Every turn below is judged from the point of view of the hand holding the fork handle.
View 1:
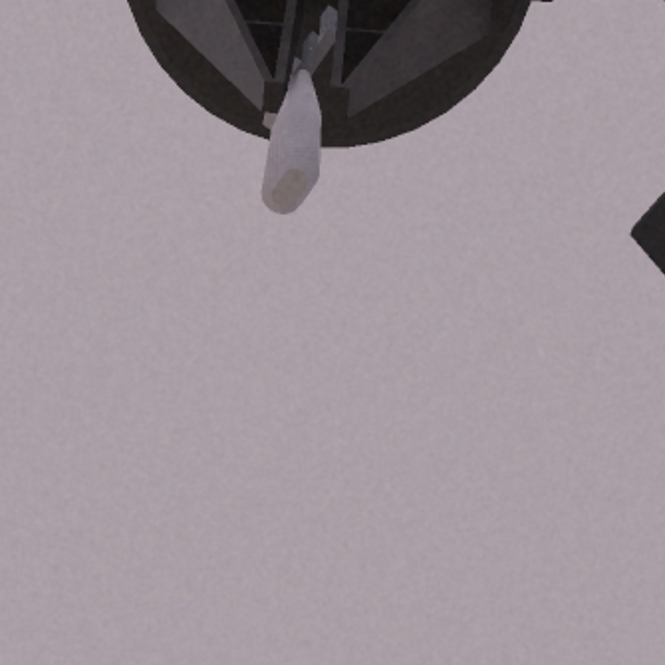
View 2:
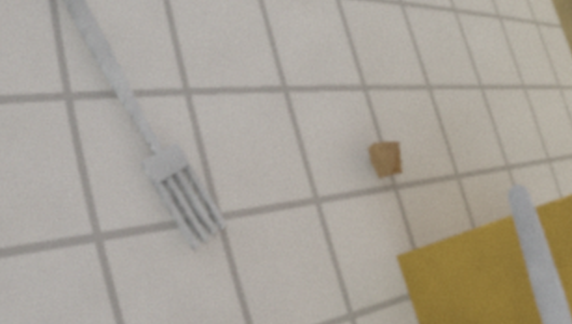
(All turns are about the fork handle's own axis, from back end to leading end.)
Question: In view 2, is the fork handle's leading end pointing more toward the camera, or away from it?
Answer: away

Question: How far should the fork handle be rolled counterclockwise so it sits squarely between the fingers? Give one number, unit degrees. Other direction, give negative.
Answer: -30
